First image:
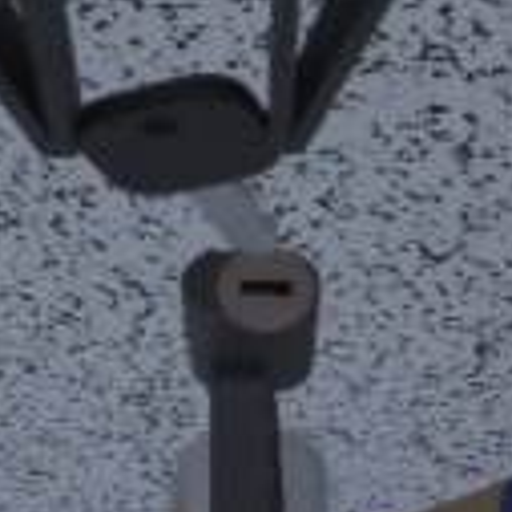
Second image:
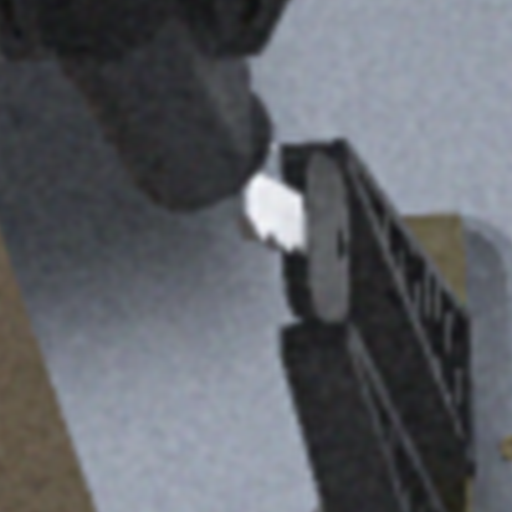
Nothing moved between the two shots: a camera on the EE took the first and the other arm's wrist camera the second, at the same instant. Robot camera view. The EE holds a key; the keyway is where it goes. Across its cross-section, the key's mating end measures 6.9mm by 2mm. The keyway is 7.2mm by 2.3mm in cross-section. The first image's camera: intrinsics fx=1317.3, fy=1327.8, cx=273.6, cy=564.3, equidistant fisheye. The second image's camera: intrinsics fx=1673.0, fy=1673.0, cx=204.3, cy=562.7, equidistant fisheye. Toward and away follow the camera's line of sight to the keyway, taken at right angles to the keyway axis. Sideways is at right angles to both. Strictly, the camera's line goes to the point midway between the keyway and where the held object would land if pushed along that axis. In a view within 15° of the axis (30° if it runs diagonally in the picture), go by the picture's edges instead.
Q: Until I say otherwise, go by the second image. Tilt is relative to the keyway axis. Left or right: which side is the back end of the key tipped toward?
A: Right

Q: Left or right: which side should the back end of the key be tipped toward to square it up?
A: Left

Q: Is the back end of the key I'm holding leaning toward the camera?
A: No.

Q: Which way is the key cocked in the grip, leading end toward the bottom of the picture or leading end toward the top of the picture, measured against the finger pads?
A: down

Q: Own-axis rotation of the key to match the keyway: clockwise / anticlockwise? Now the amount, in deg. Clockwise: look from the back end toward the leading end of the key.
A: clockwise, 4.4°
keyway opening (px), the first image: (265, 288)
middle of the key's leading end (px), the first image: (266, 245)
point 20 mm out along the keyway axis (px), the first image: (266, 216)
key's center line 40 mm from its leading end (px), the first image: (145, 98)
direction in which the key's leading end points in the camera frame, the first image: [0.30, 0.15, 0.94]
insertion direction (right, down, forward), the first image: [-0.01, 0.24, 0.97]
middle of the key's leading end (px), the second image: (237, 202)
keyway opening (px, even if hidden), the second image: (203, 141)
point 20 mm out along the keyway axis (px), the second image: (253, 234)
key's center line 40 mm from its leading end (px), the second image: (335, 249)
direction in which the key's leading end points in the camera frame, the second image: [-0.31, 0.07, -0.95]
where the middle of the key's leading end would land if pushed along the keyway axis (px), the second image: (204, 141)
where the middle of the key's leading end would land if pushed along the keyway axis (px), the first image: (265, 288)
